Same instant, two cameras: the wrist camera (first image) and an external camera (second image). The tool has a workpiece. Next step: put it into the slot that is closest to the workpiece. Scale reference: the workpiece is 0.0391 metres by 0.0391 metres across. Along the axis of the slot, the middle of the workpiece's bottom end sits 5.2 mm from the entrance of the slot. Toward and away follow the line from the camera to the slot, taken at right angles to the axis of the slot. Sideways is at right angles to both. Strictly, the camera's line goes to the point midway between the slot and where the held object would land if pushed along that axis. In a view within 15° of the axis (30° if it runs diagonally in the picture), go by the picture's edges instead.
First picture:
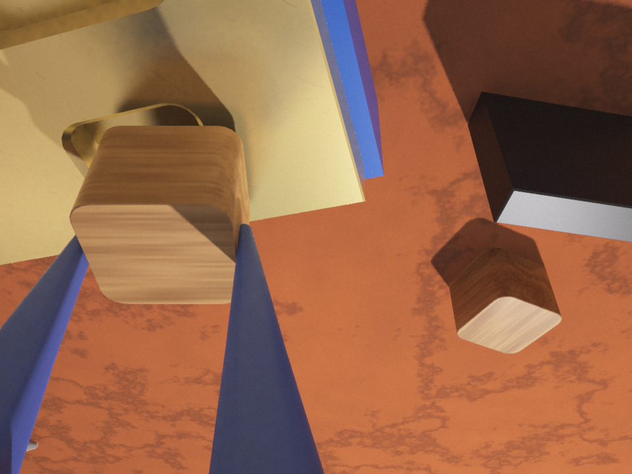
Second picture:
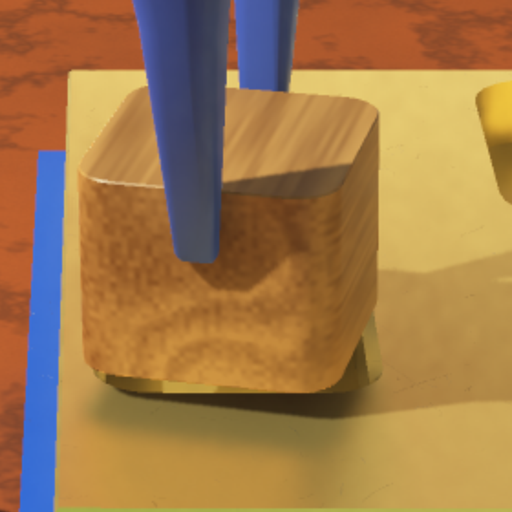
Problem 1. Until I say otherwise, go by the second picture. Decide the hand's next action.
Roll the workpiece 15.2° counterclockwise, as seen from its tail end. Move the workpiece 10.0 mm to the far side. Then slide it straight in.
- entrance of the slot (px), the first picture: (153, 172)
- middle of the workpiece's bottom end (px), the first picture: (180, 179)
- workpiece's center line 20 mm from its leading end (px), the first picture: (169, 228)
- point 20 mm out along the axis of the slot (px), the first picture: (136, 218)
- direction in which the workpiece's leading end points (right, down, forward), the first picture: [0.00, -0.73, 0.69]
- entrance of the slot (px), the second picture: (234, 332)
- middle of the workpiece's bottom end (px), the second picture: (232, 328)
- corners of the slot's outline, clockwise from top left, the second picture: (105, 281), (356, 281), (372, 387), (105, 386)
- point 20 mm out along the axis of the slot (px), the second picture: (236, 212)
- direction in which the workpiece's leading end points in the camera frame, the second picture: [0.03, 0.90, 0.43]
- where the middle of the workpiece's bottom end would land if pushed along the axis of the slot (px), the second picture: (231, 359)
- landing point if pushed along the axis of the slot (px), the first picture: (184, 168)
